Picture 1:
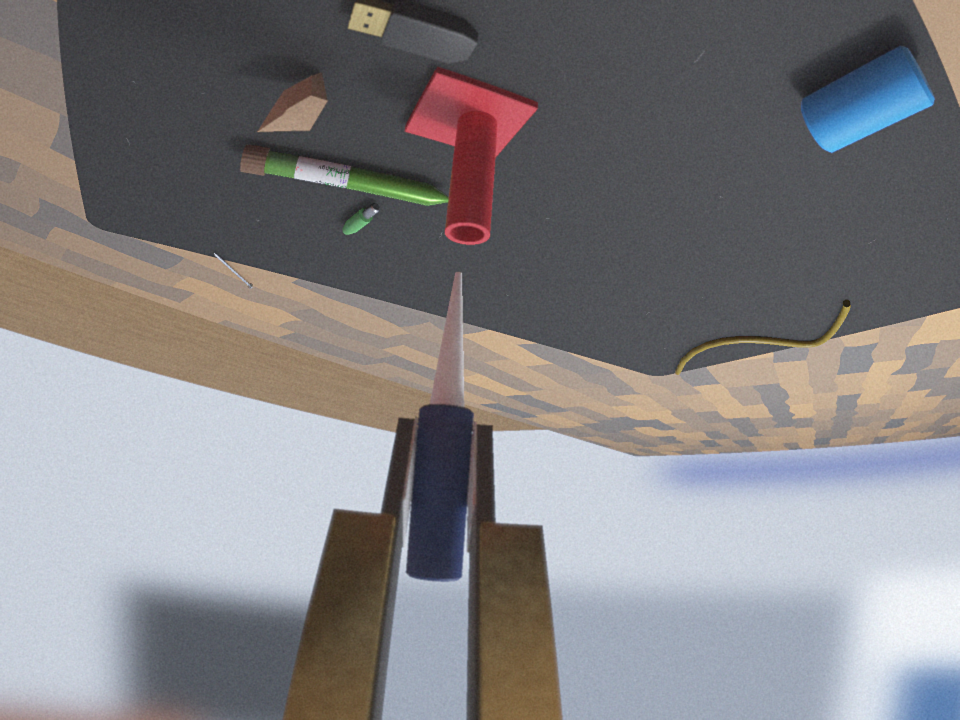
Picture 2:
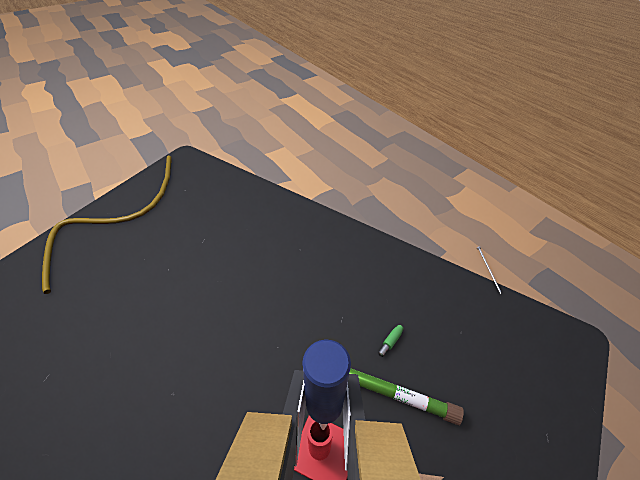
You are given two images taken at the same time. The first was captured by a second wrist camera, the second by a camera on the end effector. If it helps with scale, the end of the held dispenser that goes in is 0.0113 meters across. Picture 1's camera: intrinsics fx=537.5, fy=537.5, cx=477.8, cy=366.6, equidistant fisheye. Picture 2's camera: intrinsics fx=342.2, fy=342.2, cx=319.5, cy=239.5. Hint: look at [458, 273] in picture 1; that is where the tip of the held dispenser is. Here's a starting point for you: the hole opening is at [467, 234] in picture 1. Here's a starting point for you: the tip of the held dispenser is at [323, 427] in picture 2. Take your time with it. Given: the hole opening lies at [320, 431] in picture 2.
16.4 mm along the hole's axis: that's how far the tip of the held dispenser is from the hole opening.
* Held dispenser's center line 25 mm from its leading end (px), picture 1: [452, 342]
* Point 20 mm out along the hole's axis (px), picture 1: [462, 285]
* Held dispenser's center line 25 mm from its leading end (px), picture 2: [323, 416]
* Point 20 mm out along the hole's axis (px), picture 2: [320, 423]
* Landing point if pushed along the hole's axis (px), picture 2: [322, 434]
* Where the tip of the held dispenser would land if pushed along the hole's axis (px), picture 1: [462, 231]
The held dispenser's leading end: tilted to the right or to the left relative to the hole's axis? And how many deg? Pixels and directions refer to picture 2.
0°
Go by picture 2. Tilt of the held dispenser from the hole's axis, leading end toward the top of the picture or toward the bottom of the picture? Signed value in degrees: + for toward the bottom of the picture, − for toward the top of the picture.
0
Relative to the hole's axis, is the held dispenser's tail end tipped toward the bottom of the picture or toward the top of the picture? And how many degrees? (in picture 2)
0°
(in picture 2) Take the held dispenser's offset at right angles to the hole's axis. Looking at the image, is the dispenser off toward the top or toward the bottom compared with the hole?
It's off toward the bottom of the image.
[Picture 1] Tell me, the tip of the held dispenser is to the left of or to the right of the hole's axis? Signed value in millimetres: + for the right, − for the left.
-2
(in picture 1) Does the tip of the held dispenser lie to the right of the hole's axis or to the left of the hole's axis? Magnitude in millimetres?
2 mm left
